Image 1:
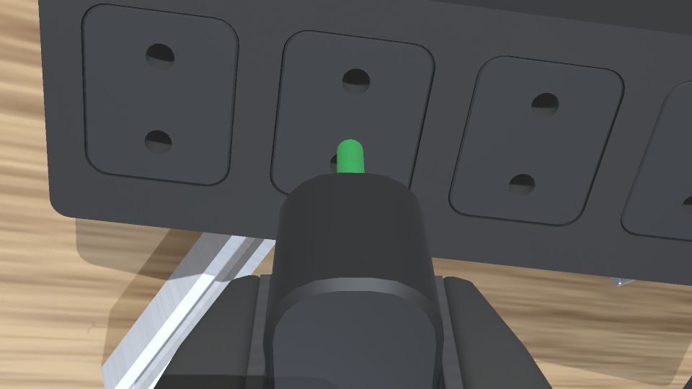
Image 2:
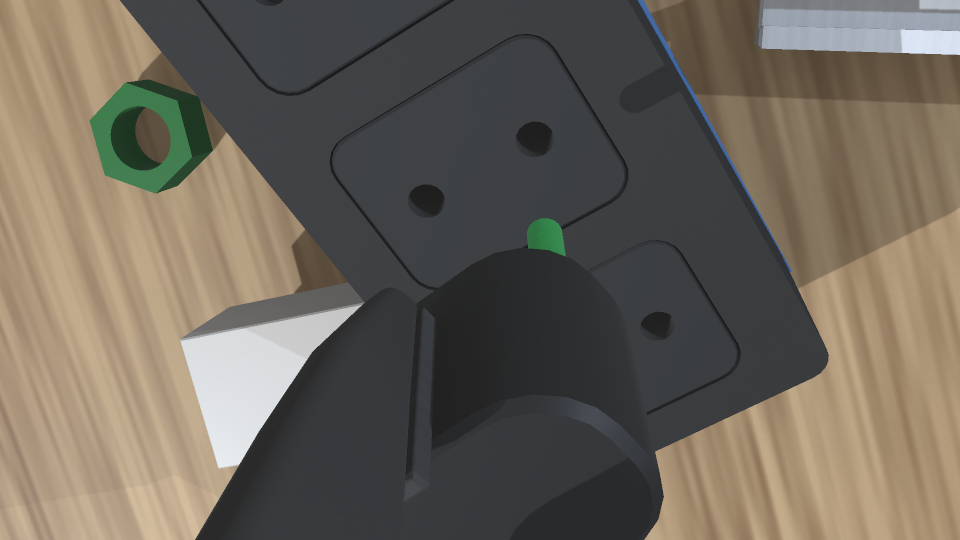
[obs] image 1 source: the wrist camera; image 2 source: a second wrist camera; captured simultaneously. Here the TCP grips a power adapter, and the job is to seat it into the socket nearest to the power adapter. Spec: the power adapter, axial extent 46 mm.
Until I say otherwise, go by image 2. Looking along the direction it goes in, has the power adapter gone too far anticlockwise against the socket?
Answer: Yes
